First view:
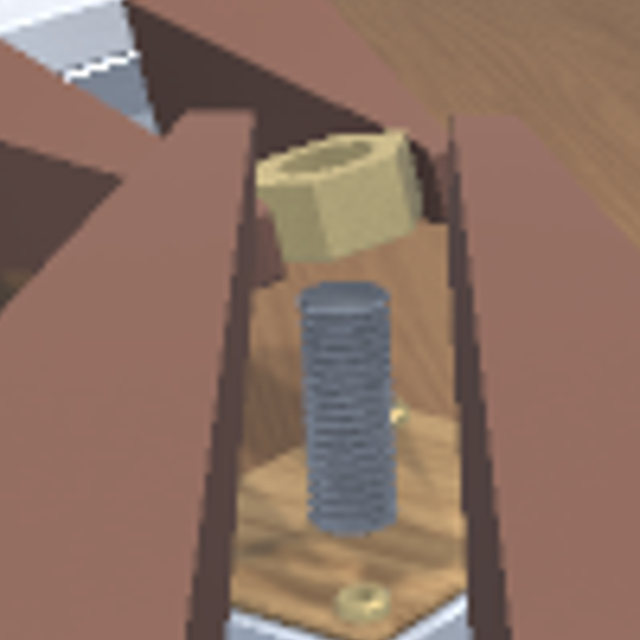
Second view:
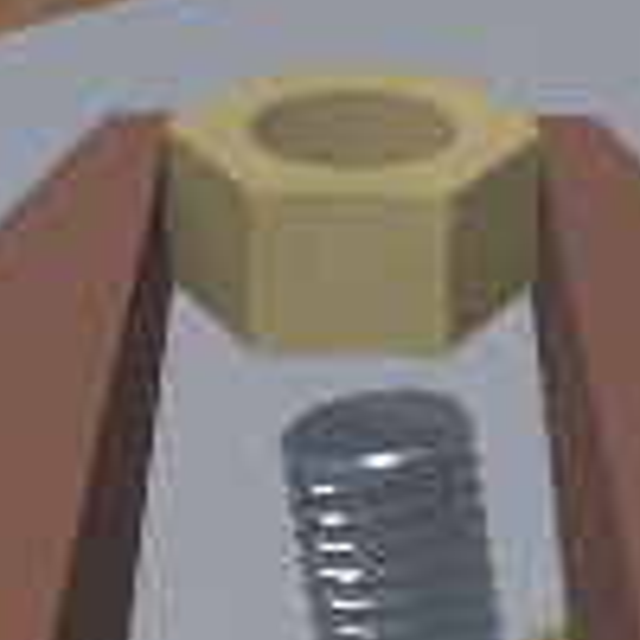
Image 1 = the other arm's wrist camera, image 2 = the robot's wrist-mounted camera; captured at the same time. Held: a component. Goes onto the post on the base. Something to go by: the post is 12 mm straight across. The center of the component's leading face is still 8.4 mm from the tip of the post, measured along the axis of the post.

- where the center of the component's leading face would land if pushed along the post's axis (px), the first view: [348, 297]
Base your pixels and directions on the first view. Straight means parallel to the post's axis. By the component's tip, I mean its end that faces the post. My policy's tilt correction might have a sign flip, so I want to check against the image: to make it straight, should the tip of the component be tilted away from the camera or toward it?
The tip should be tilted away from the camera.
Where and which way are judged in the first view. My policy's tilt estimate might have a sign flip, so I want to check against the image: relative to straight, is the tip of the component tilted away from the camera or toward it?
The tip is tilted toward the camera.
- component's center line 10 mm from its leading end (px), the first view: [326, 159]
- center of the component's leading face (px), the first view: [345, 234]
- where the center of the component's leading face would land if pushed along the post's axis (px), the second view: [373, 413]
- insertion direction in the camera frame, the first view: [0.04, 0.95, 0.32]
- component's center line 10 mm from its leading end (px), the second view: [353, 130]
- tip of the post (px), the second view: [373, 423]
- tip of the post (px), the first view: [343, 293]
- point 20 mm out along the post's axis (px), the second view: [321, 106]
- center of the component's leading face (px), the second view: [352, 285]
